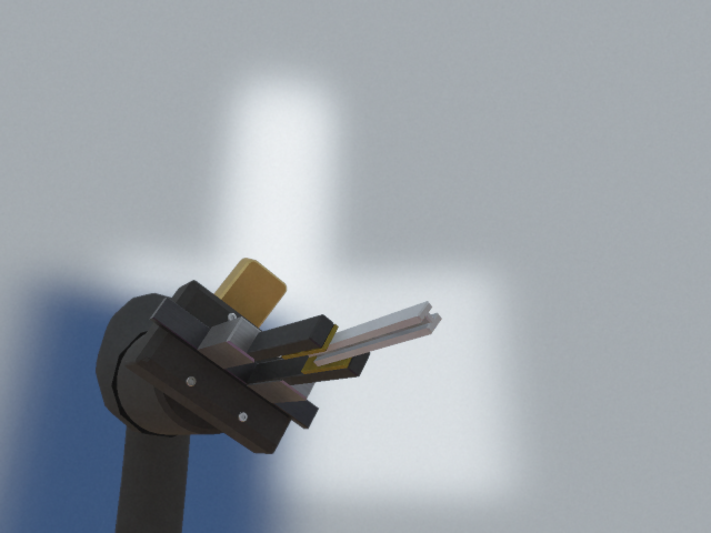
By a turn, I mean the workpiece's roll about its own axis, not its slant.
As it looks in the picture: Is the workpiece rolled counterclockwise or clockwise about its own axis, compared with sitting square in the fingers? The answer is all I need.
Clockwise
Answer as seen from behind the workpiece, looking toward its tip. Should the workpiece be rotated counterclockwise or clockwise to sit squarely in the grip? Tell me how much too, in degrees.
13° clockwise
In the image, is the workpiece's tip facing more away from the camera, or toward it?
Toward
